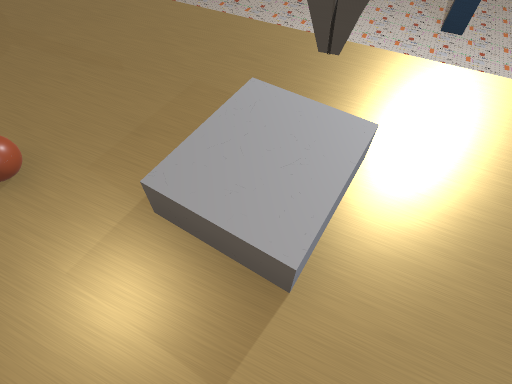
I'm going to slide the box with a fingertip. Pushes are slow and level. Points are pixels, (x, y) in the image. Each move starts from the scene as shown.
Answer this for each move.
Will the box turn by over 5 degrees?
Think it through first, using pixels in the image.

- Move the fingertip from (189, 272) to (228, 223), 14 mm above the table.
Center of mass: (268, 168)
Looking along the push, its line passes 1 mm left of the center of mass.
That leaves almost no lever to turn it.
Answer: No

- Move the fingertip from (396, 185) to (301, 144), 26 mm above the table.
Center of mass: (268, 168)
Looking along the push, its line passes 43 mm right of the center of mass.
Pushing on the right turns it counterclockwise.
Answer: Yes

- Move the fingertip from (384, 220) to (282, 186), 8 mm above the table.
Center of mass: (268, 168)
Looking along the push, its line passes 3 mm left of the center of mass.
That leaves almost no lever to turn it.
Answer: No

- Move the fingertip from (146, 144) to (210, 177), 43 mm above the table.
Center of mass: (268, 168)
Looking along the push, its line passes 50 mm right of the center of mass.
Pushing on the right turns it counterclockwise.
Answer: Yes

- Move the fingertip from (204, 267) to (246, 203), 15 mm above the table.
Center of mass: (268, 168)
Looking along the push, its line passes 1 mm left of the center of mass.
That leaves almost no lever to turn it.
Answer: No

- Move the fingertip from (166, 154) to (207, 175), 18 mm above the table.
Center of mass: (268, 168)
Looking along the push, its line passes 35 mm right of the center of mass.
Pushing on the right turns it counterclockwise.
Answer: Yes
